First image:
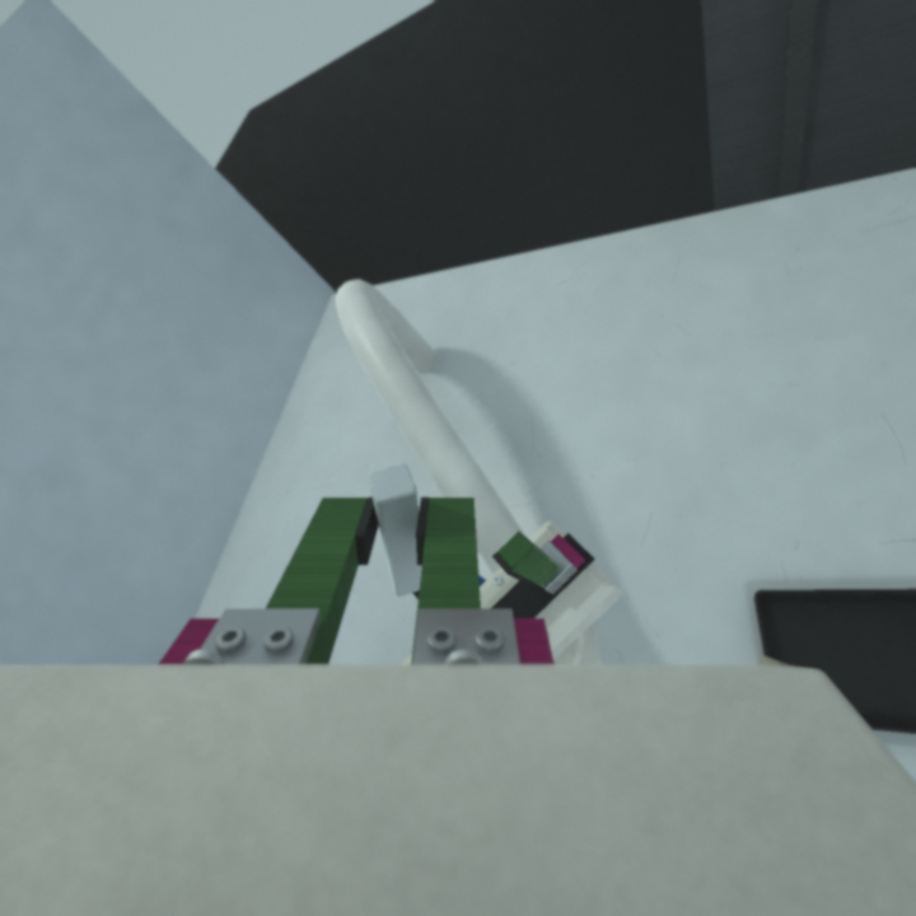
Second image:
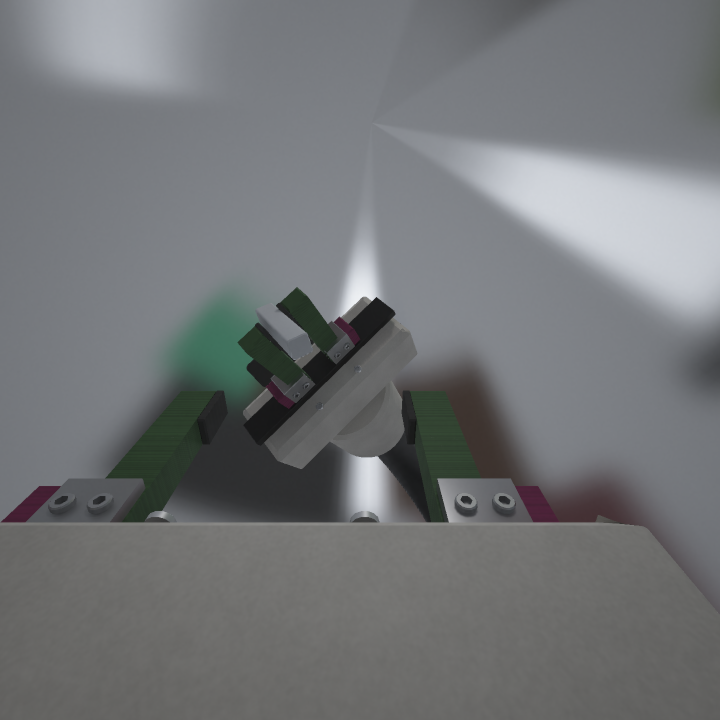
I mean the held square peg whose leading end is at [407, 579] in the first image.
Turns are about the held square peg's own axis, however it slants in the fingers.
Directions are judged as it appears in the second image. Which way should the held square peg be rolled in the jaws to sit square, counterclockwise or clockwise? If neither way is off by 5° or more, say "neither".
Counterclockwise
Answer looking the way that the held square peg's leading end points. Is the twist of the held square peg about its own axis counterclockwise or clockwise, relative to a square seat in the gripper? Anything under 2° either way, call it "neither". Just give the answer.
Counterclockwise
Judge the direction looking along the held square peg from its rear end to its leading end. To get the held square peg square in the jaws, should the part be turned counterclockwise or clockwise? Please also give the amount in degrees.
21° clockwise
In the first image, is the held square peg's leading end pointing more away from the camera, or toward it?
Away
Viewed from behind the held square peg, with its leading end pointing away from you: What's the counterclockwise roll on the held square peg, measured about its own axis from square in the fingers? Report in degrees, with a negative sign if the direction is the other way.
21
